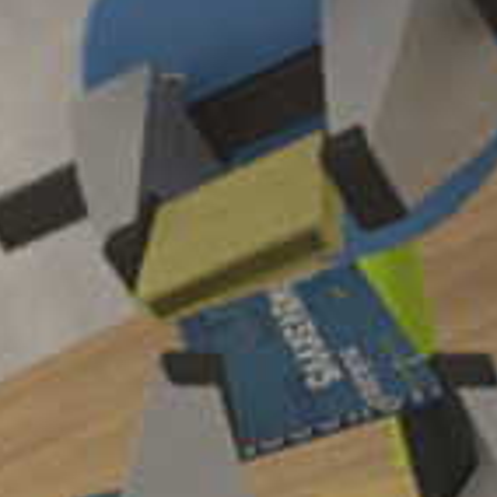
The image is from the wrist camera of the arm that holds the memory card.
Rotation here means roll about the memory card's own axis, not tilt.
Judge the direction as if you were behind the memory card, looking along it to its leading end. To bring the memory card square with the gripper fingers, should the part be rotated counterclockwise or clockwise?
clockwise
